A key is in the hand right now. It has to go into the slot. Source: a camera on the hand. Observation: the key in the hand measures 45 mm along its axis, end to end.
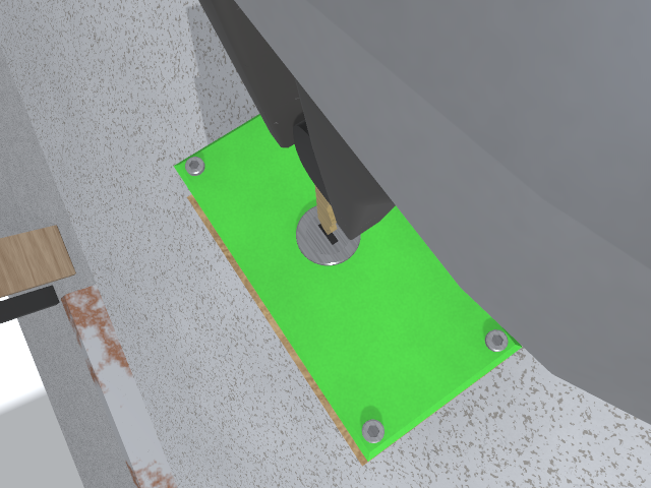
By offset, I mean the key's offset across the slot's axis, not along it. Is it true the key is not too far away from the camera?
Yes
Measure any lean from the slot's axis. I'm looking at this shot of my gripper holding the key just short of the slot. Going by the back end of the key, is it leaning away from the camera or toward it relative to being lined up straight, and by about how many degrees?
Away from the camera, 3°
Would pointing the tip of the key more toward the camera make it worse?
Yes
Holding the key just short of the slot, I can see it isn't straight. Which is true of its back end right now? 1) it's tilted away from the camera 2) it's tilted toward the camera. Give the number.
1
